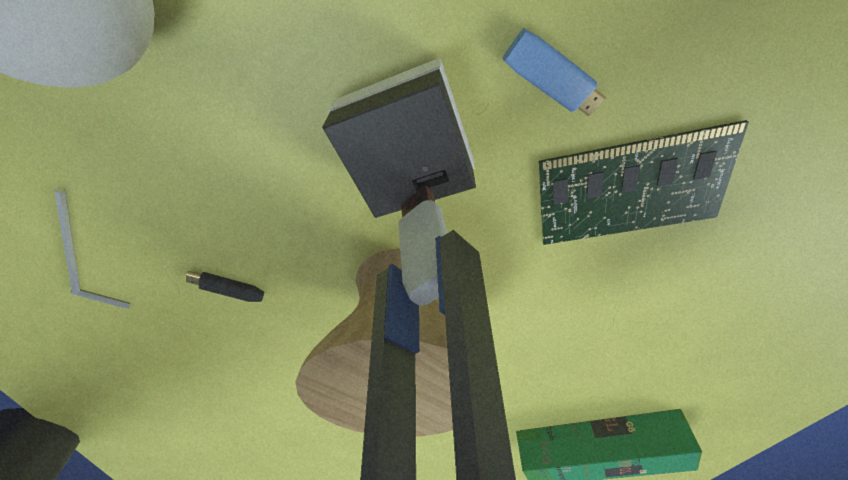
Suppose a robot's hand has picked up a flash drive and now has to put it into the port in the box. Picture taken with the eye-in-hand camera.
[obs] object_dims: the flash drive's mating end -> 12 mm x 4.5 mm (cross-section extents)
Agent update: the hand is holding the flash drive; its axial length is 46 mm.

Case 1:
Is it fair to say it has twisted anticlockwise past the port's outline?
Yes

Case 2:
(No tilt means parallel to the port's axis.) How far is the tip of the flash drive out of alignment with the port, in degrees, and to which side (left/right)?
7 degrees, left

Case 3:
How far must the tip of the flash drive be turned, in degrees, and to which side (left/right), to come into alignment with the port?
7 degrees, right

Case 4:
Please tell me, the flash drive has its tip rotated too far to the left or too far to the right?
Too far to the left.

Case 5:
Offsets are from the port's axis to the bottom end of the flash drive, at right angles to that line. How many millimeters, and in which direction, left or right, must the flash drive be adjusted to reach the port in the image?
4.8 mm, right

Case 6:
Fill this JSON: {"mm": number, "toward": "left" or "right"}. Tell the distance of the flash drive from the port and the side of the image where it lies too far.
{"mm": 4.8, "toward": "left"}

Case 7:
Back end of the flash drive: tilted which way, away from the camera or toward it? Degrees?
Toward the camera, 3°

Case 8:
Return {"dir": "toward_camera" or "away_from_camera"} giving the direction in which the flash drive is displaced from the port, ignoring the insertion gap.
{"dir": "away_from_camera"}

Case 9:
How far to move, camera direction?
7.2 mm toward the camera.
